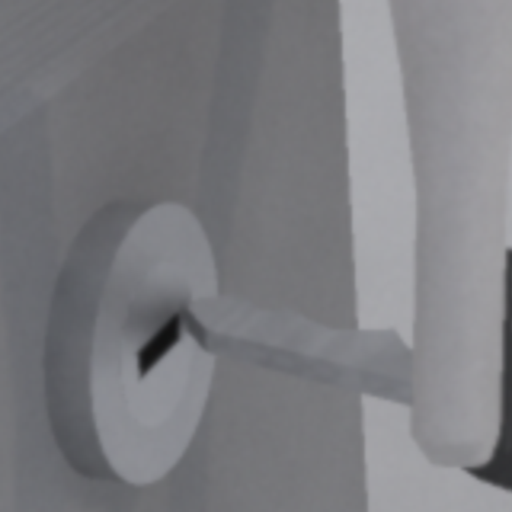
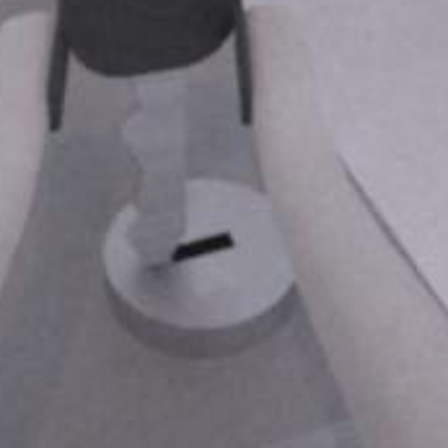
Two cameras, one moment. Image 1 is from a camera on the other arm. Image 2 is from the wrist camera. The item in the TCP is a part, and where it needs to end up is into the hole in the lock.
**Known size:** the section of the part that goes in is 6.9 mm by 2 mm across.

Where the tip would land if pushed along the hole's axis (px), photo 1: [189, 313]
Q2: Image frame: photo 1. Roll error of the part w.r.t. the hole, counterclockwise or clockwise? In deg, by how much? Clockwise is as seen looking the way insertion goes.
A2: Clockwise, 1 deg
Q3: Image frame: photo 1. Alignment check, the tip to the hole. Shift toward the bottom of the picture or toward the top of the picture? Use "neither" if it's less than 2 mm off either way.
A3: Down
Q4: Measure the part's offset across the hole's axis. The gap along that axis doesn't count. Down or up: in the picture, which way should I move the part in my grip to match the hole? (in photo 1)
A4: down
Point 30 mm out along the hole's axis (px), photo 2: [195, 13]
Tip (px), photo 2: [154, 258]
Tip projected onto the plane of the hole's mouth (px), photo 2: [154, 261]
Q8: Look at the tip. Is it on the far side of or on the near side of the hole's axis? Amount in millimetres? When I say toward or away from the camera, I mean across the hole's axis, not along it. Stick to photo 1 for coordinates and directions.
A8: Far side, 4.9 mm
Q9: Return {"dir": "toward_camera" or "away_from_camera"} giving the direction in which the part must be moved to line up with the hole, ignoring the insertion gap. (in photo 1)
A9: {"dir": "toward_camera"}
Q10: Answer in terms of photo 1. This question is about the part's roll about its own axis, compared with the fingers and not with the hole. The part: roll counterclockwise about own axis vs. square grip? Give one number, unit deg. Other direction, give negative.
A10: 18
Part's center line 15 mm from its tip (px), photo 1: [369, 358]
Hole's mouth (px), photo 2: [201, 247]
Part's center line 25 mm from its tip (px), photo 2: [151, 45]
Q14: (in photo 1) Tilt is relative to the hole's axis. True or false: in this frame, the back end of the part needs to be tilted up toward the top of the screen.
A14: True
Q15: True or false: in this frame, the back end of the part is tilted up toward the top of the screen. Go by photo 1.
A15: False
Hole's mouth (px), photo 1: [158, 345]
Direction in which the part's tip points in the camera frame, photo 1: [-0.80, -0.29, 0.53]
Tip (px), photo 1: [193, 313]
